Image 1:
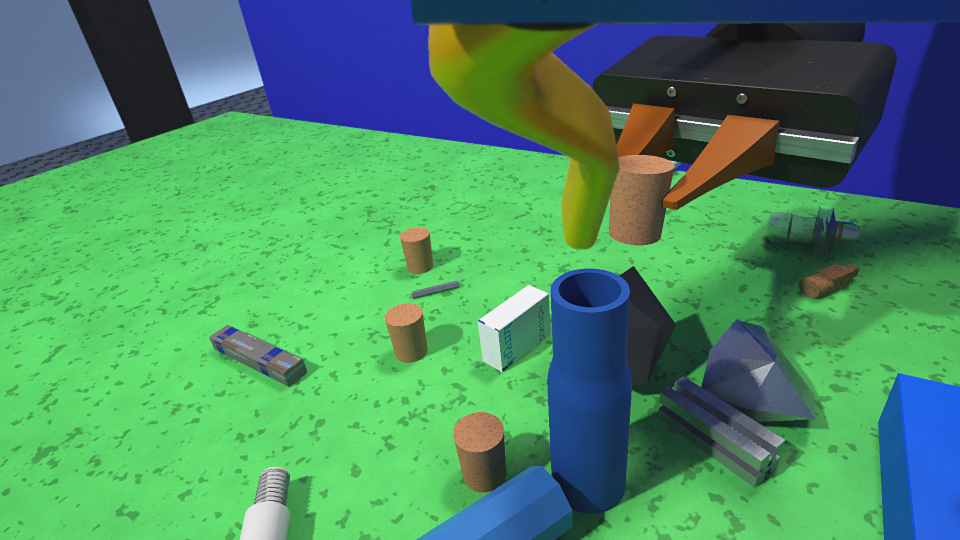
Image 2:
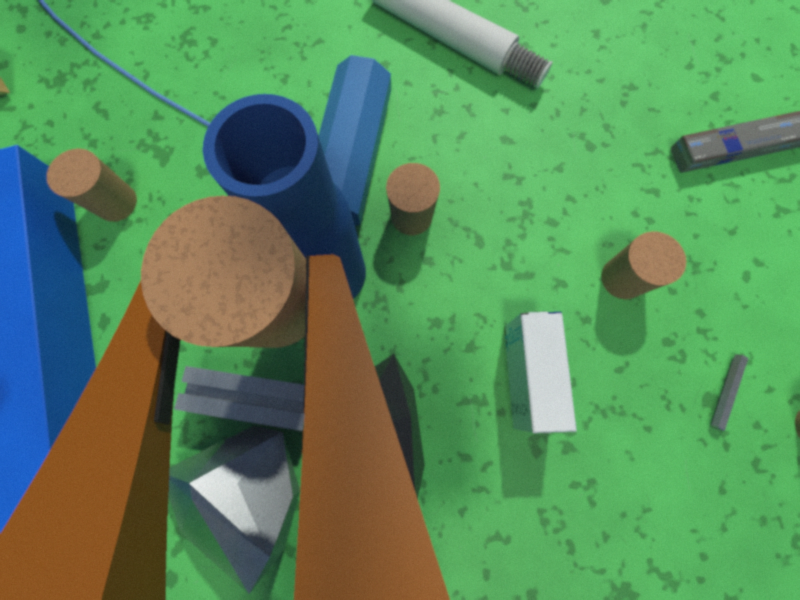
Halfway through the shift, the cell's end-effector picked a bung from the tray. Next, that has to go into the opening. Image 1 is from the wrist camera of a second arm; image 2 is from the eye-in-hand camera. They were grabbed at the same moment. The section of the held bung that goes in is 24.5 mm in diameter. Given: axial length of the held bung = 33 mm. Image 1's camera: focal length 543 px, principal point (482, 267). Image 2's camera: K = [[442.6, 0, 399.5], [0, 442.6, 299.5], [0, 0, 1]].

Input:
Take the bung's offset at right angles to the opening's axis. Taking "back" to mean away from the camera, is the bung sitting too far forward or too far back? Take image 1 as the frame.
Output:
too far back
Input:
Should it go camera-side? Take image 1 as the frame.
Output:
Yes.
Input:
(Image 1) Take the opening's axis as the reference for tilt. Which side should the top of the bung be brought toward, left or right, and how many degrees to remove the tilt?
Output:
Left, 3°
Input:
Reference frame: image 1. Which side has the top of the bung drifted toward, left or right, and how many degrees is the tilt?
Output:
Right, 3°
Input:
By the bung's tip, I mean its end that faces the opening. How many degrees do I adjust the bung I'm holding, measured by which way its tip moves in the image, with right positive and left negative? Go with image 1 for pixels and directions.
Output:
3°
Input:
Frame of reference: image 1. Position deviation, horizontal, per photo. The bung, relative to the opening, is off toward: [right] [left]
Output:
Right
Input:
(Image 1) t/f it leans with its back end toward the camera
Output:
false
